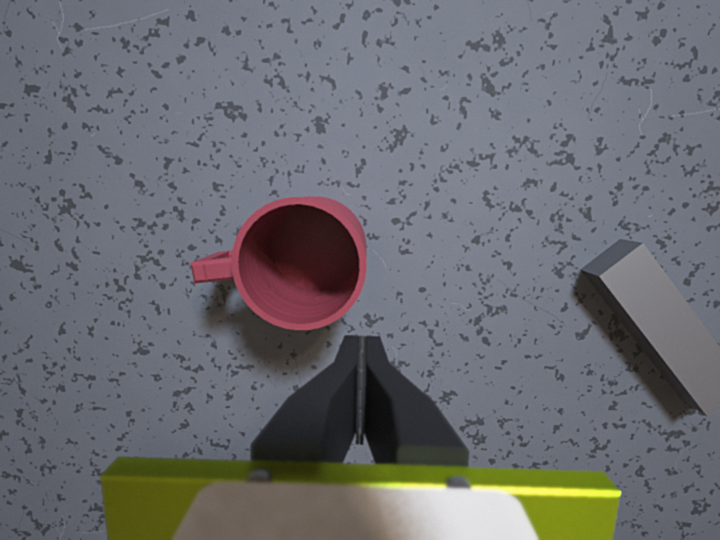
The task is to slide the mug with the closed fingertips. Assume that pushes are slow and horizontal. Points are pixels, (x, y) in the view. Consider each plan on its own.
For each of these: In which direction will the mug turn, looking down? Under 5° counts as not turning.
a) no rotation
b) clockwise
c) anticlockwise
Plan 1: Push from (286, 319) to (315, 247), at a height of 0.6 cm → c
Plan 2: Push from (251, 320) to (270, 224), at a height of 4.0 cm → b
